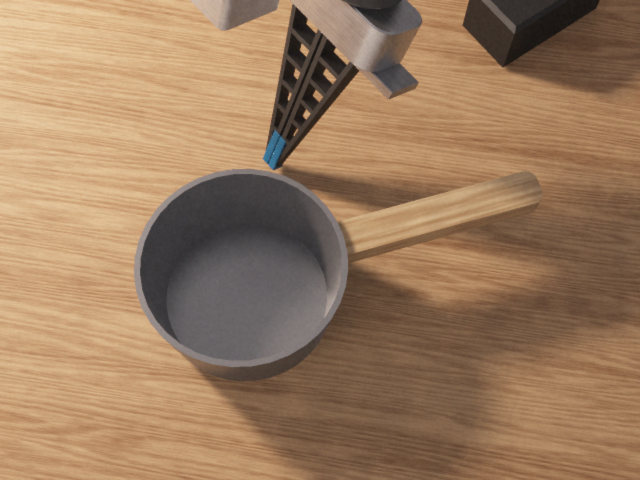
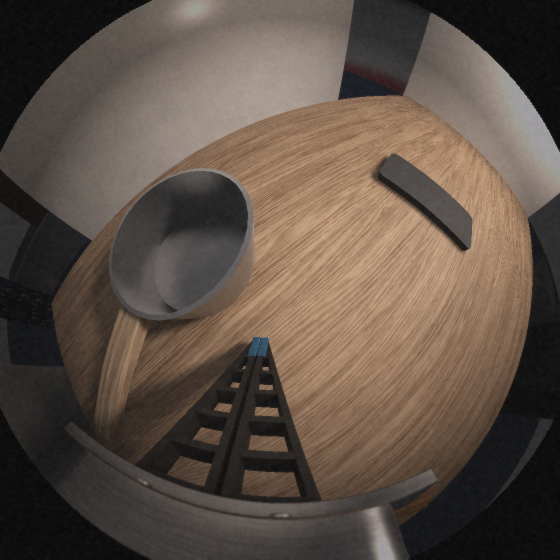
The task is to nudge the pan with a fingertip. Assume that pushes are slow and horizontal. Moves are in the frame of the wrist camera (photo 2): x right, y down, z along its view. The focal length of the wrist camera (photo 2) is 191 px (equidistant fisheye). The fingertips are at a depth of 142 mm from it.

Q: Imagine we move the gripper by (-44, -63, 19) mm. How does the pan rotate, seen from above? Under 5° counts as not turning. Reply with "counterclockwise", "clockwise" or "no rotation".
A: counterclockwise

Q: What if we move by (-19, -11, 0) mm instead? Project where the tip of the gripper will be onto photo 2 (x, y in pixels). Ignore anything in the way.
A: (236, 327)

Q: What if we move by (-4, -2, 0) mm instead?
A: (255, 339)
